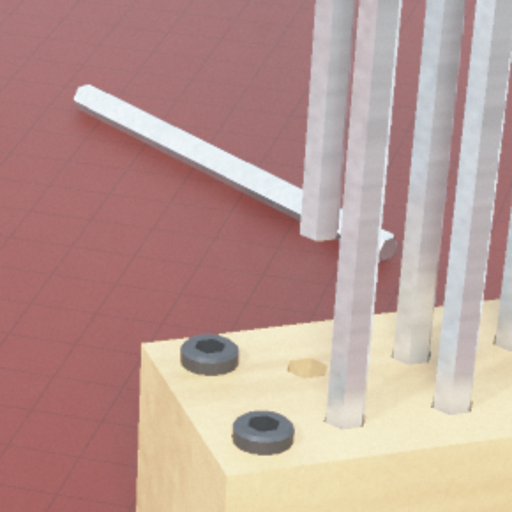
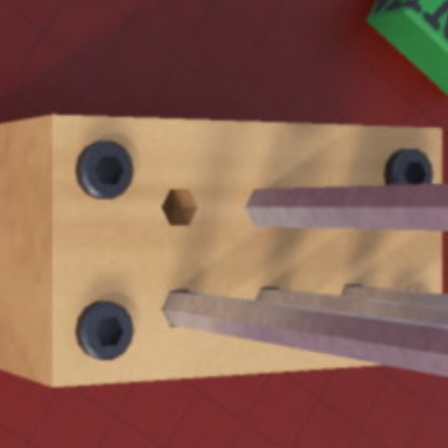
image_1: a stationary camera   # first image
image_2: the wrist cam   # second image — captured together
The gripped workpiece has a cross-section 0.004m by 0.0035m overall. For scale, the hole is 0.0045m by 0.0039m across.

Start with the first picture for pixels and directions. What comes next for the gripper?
It's lined up and straight, so guide it straight in.
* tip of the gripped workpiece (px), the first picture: x=319, y=233
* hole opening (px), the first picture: x=307, y=368
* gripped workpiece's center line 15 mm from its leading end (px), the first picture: x=329, y=88
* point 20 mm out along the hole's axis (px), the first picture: x=320, y=185
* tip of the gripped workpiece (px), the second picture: x=261, y=207
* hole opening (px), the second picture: x=179, y=207
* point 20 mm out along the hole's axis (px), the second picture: x=292, y=207
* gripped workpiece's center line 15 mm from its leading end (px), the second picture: x=365, y=207
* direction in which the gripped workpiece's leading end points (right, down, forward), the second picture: [-0.40, 0.00, 0.92]
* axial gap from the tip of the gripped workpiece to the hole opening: 14.8 mm
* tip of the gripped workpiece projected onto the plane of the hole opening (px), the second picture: x=181, y=207
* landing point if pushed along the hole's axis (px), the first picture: x=309, y=368
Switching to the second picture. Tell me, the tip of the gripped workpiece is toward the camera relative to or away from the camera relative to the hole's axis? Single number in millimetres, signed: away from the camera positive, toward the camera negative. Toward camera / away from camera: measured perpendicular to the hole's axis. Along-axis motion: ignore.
0.2
